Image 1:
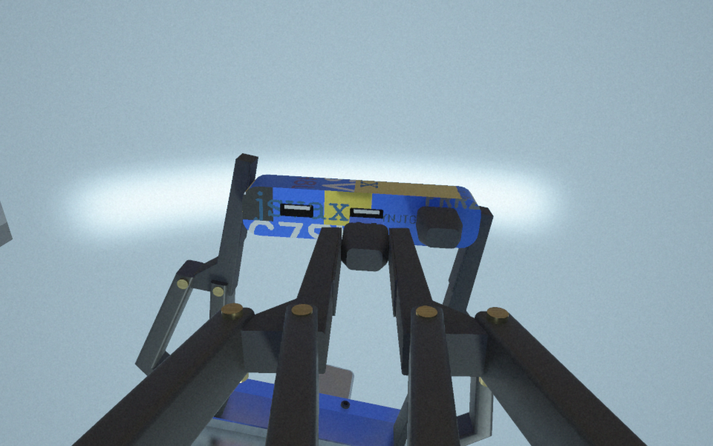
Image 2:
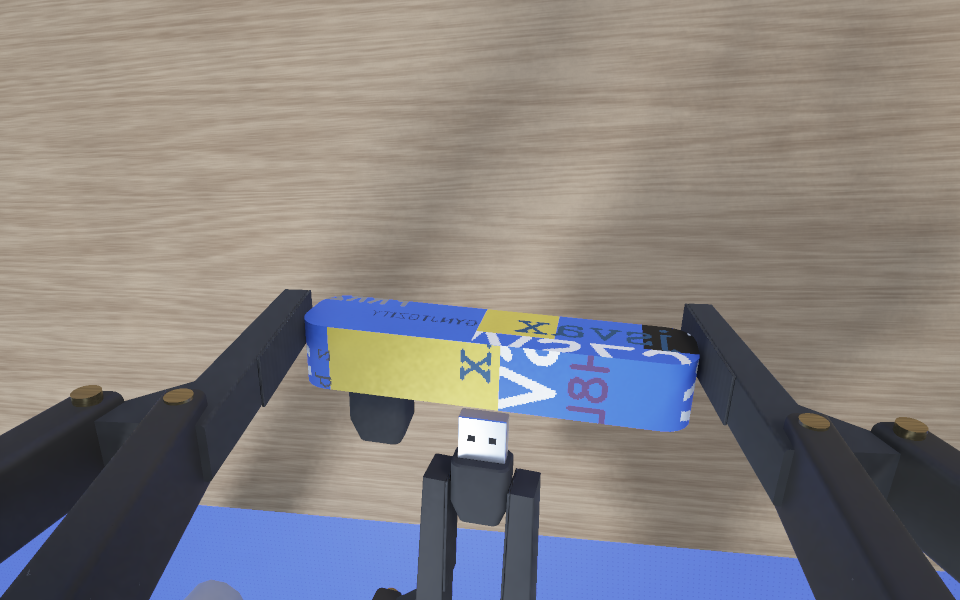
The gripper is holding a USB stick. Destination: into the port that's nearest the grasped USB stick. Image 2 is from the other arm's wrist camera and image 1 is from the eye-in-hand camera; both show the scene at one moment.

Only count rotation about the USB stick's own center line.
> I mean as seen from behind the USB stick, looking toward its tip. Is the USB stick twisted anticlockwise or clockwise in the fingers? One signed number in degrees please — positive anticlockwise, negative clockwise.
-3
